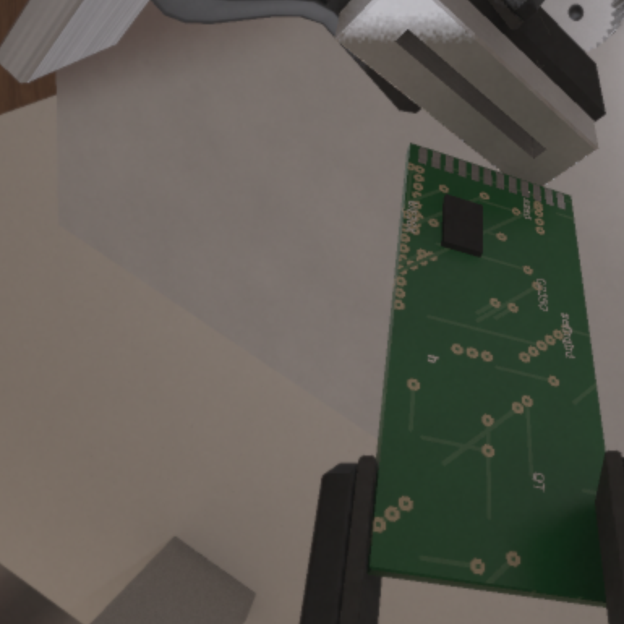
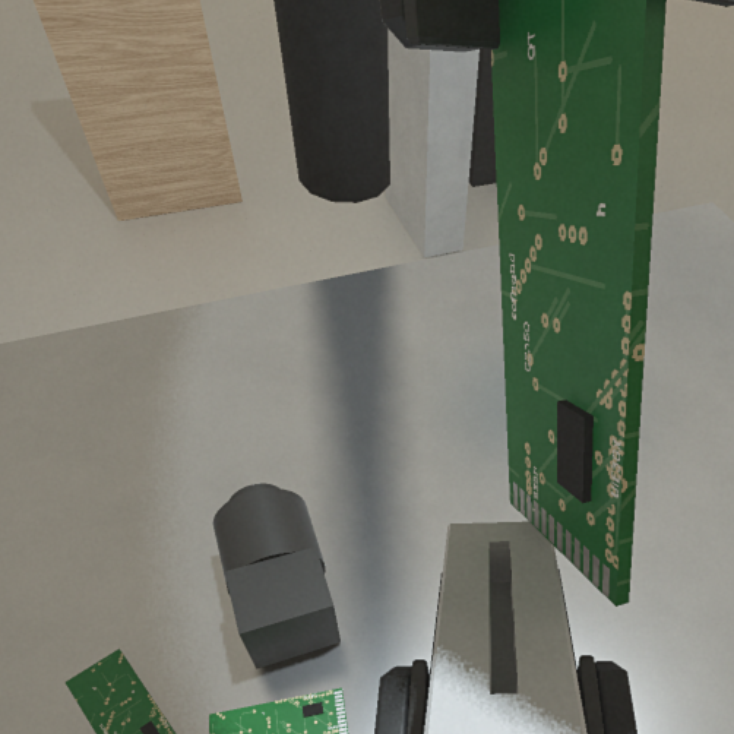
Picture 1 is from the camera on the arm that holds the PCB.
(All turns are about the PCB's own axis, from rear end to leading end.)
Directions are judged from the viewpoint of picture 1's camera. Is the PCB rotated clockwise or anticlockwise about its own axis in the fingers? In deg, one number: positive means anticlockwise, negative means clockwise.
-24
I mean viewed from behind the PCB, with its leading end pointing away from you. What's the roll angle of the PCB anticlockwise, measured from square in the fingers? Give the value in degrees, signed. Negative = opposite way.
-24
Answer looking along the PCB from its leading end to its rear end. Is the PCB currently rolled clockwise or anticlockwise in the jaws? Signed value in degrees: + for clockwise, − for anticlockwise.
-24
